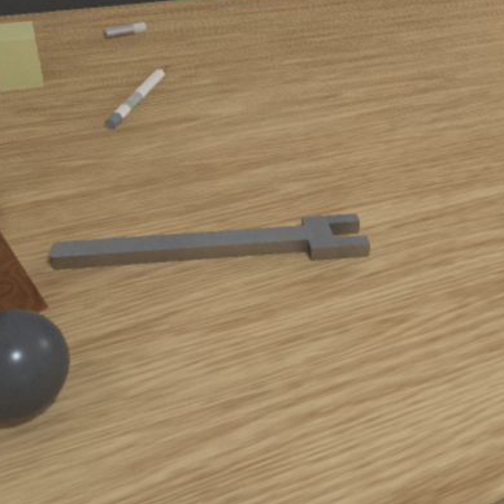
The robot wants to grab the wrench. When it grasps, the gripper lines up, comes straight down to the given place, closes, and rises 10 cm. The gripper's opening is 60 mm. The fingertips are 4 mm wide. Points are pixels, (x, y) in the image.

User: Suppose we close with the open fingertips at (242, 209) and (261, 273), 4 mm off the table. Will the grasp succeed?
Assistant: Yes
